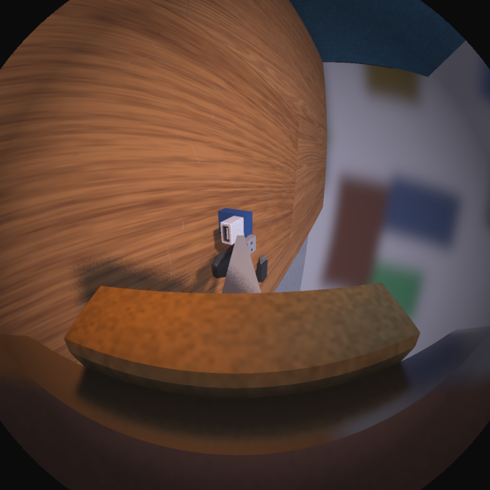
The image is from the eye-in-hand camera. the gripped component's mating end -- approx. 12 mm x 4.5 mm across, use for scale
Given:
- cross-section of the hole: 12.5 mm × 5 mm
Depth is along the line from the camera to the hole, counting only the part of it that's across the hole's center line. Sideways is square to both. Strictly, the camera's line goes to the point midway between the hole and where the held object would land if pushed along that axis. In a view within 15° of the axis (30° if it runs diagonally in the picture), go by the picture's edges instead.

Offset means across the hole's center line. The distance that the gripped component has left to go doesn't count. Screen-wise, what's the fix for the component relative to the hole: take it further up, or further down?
Take it further up on the screen.
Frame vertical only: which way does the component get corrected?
Toward the top
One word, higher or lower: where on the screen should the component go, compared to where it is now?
higher
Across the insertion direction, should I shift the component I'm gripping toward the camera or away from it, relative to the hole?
I should shift it away from the camera.
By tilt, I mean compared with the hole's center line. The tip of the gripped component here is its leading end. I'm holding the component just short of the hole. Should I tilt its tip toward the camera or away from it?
Away from the camera.
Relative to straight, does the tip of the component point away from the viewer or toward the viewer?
toward
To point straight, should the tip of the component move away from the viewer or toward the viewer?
away
